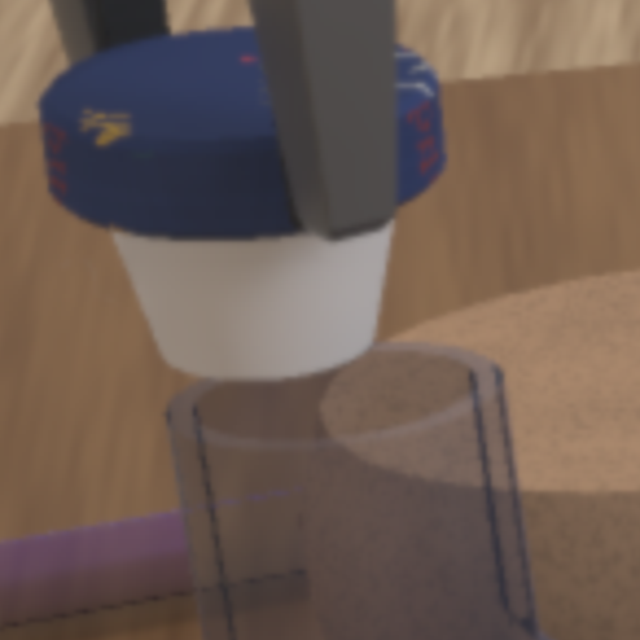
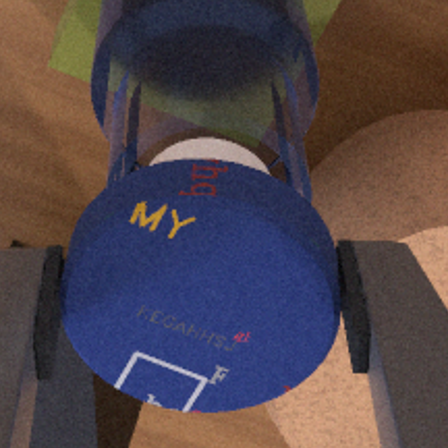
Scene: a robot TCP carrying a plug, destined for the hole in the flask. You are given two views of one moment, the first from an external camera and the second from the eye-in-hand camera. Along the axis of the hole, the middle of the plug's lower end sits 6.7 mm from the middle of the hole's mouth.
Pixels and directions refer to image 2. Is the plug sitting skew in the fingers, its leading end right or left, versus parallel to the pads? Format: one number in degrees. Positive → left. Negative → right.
-4

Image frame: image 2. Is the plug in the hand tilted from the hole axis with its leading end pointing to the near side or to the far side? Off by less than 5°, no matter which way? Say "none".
none

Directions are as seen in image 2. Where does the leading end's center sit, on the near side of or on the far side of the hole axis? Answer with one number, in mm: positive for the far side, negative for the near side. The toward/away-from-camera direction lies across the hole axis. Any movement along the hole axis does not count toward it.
-6.0

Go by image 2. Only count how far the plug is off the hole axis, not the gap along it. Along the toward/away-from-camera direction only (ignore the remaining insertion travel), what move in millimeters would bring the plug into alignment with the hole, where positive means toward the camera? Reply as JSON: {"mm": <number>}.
{"mm": -6.0}

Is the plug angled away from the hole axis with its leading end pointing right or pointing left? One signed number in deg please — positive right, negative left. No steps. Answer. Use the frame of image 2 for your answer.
4

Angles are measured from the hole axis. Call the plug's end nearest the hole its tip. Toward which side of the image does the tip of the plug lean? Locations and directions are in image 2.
Right
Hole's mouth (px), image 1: (335, 394)
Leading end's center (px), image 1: (268, 343)
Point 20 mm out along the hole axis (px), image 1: (304, 195)
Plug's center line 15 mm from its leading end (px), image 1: (251, 194)
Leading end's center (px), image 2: (207, 193)
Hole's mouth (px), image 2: (208, 200)
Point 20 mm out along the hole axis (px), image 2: (211, 284)
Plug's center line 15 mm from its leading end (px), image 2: (203, 259)
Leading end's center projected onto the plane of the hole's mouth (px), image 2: (206, 168)
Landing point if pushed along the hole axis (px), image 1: (278, 409)
